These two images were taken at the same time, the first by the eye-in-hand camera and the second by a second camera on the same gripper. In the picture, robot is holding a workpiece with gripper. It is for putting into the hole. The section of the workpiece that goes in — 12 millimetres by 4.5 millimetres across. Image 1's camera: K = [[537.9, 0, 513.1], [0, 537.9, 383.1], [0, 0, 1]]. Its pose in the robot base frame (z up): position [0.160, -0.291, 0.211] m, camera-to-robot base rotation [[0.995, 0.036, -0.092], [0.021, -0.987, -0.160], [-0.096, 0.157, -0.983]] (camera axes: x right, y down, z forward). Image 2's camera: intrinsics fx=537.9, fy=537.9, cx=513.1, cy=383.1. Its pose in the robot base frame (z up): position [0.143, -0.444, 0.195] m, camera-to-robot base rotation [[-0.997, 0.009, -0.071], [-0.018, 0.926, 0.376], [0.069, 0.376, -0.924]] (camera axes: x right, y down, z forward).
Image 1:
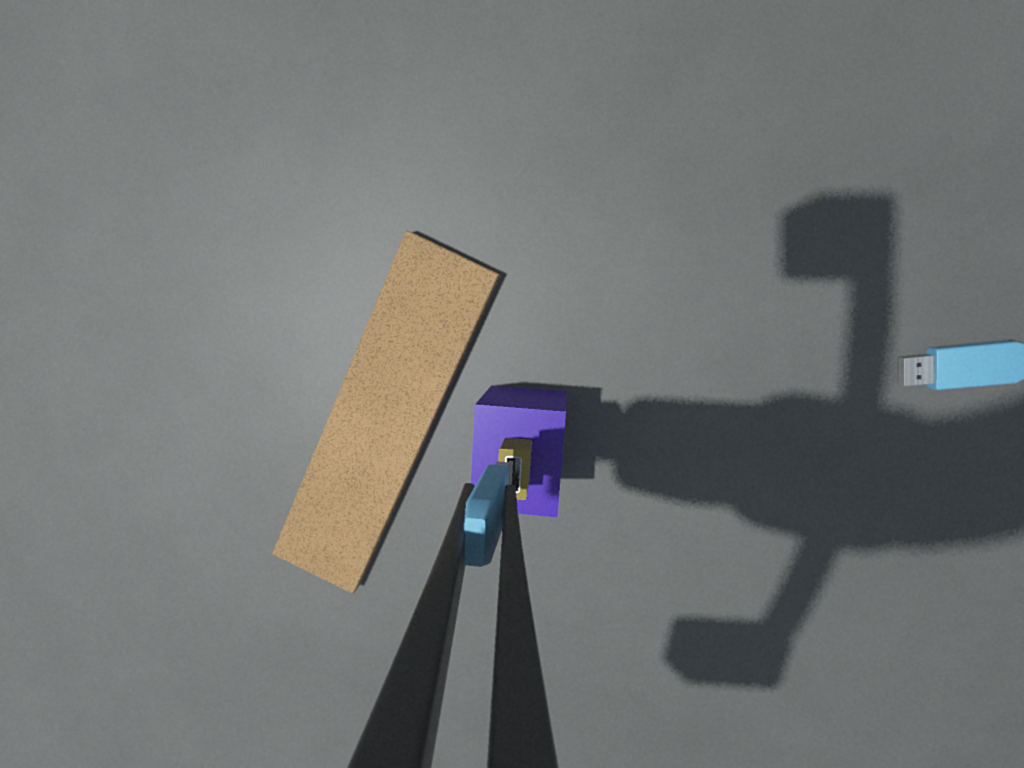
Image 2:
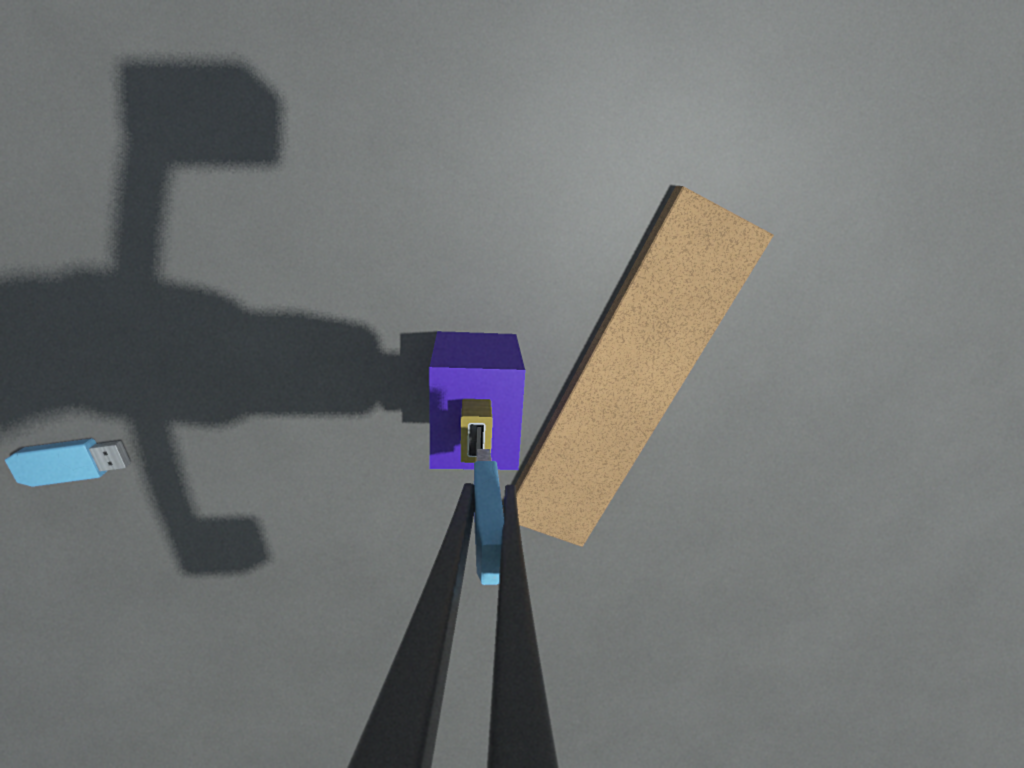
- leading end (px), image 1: (502, 478)
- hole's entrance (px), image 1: (512, 474)
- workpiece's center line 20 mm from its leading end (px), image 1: (492, 500)
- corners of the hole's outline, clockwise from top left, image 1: (506, 457), (520, 458), (518, 491), (504, 490)
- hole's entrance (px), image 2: (476, 440)
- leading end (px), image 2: (483, 464)
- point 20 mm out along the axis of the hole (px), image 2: (476, 469)
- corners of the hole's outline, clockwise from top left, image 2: (469, 424), (484, 424), (482, 455), (468, 455)
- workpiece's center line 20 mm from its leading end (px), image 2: (486, 499)
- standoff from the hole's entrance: 12.3 mm
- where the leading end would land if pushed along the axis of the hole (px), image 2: (482, 446)
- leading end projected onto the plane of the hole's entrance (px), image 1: (506, 467)
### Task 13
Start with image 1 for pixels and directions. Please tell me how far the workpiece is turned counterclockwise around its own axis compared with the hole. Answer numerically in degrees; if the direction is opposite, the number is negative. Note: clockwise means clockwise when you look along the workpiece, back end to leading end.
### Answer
1.2
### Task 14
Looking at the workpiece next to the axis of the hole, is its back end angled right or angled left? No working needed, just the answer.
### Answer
left
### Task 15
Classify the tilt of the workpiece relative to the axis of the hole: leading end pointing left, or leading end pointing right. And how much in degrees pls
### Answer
1.5° right
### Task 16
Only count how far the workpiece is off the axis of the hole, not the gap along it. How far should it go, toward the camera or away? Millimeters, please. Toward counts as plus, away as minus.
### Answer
-1.9 mm
